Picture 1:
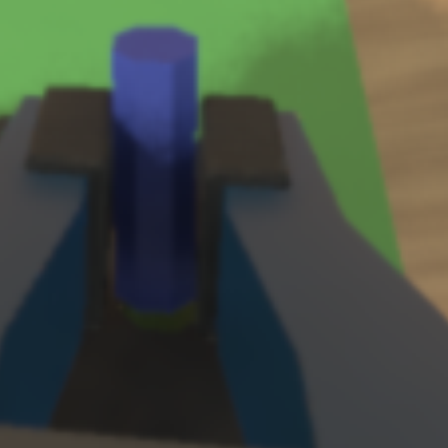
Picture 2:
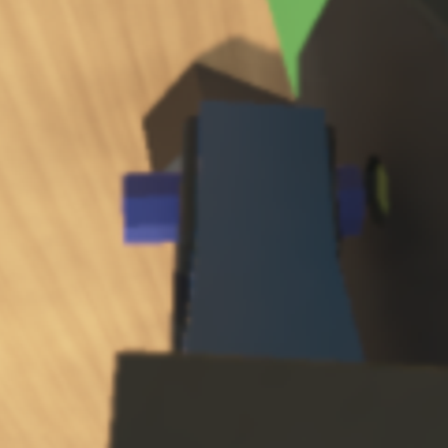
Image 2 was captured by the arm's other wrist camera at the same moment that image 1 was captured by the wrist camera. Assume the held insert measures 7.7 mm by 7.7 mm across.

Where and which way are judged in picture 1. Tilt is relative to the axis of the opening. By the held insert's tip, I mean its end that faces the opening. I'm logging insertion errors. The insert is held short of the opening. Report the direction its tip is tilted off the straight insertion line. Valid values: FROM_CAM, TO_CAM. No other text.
TO_CAM
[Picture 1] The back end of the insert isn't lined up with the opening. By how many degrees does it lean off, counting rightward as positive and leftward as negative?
-2°
